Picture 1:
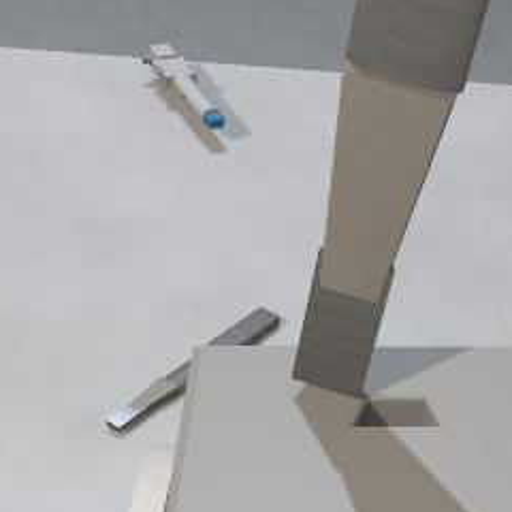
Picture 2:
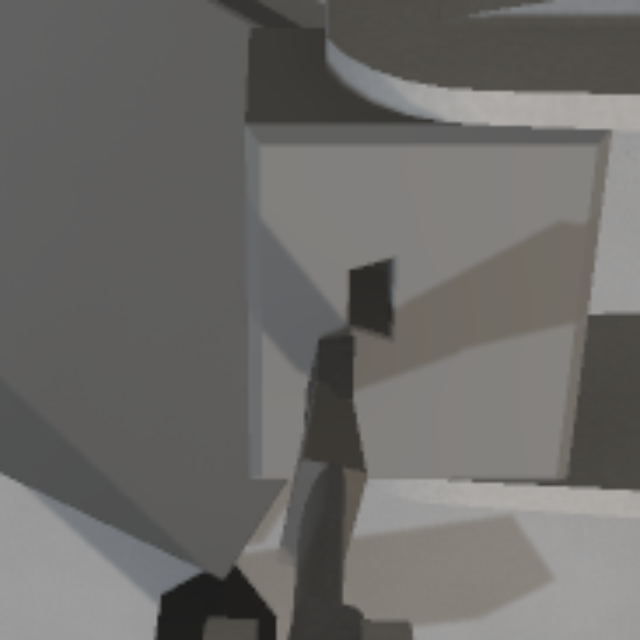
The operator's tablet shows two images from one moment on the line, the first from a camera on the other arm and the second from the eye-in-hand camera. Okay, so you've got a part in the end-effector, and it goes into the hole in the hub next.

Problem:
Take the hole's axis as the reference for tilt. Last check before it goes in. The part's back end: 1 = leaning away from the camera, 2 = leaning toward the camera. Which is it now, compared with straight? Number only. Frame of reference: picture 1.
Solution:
1

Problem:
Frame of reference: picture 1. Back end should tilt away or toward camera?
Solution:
toward

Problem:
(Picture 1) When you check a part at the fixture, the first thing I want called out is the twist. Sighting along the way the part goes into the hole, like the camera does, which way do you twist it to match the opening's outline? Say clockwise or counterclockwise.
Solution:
counterclockwise

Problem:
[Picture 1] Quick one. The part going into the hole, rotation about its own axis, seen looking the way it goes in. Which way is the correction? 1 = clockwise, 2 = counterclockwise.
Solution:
2

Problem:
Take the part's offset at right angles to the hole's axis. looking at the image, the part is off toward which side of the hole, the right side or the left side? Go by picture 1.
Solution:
the left side

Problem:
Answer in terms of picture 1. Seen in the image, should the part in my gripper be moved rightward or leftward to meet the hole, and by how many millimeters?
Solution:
Rightward, 5.3 mm

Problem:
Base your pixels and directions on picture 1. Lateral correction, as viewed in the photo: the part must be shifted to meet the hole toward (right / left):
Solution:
Right

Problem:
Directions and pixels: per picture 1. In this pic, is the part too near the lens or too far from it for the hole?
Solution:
Too far

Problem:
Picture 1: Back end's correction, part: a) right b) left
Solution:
b
